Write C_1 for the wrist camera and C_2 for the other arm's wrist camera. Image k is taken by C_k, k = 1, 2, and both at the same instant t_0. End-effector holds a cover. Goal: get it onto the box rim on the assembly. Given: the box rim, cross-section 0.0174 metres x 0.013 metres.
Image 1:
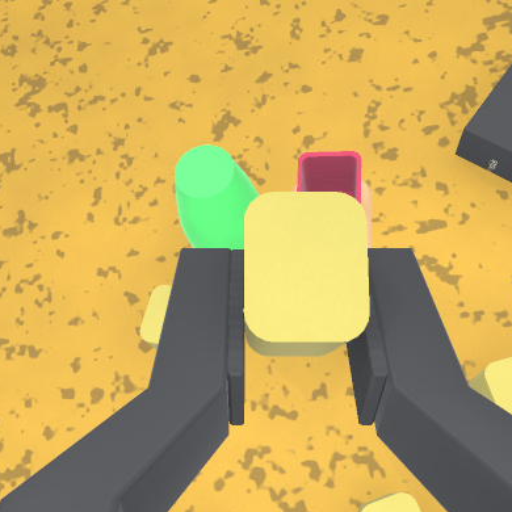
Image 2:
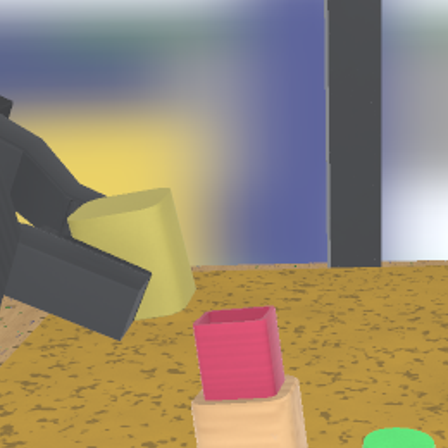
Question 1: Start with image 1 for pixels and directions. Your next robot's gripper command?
Swing the cover's rear end 9° left and 4° farther from the camera, pivoting on its leading end. Roll it 3° clockwise, as seen from its rear end. Shift the cover 10 mm right and 22 mm farther from the camera. Then slide it straight on.
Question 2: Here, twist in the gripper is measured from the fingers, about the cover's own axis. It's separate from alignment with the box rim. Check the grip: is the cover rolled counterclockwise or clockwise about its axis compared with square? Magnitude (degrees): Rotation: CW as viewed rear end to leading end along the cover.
0°
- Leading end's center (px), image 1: (292, 298)
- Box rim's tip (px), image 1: (328, 190)
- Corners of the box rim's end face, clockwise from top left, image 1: (298, 152), (361, 150), (360, 230), (295, 231)
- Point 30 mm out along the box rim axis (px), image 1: (325, 107)
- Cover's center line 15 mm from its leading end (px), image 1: (299, 281)
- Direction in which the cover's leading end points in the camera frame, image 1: [0.00, 0.15, 0.99]
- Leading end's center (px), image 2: (147, 305)
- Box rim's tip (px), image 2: (234, 315)
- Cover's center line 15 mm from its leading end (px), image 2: (131, 248)
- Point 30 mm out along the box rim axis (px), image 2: (215, 187)
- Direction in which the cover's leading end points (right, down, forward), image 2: [0.20, 0.93, 0.31]
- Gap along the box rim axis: 3 mm
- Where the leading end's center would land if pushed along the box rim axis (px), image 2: (149, 315)
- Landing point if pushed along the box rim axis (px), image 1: (293, 301)
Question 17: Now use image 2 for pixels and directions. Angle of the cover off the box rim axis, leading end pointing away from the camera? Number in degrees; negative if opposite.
8
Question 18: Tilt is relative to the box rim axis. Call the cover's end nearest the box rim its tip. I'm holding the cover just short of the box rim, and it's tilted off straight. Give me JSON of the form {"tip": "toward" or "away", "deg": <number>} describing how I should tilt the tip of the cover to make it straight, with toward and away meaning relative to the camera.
{"tip": "toward", "deg": 8}
